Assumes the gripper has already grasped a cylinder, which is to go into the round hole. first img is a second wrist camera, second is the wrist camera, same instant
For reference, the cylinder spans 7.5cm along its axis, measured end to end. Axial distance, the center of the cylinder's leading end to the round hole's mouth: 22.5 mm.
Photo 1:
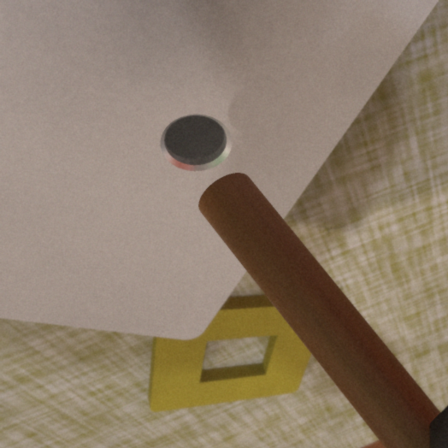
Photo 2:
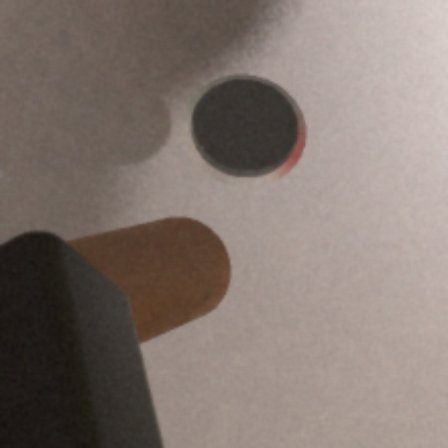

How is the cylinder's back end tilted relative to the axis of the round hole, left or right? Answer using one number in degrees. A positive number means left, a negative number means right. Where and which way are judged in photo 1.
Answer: -18
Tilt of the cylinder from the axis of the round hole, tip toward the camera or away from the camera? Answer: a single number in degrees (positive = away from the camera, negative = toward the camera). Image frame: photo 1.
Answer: -15
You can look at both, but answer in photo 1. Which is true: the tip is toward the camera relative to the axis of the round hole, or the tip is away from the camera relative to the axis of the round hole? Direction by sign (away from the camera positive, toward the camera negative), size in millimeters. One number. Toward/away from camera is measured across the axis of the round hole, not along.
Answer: -6.3
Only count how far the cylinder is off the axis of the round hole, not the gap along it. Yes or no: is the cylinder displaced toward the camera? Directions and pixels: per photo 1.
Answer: Yes
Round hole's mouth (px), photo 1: (197, 143)
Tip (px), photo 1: (225, 194)
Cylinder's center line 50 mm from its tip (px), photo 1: (413, 430)
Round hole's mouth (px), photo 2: (243, 131)
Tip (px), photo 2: (180, 268)
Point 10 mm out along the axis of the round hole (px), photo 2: (236, 169)
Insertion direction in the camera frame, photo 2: [0.27, -0.33, 0.91]
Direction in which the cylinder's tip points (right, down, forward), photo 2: [0.45, 0.03, 0.89]
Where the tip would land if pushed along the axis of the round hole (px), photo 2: (203, 173)
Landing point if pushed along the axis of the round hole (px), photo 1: (198, 113)
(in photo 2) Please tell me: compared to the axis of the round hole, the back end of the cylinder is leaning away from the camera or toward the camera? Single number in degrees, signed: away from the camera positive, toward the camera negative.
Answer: -18
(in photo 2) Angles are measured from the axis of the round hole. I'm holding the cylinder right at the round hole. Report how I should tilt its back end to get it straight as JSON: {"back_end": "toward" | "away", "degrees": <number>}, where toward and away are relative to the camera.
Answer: {"back_end": "away", "degrees": 18}
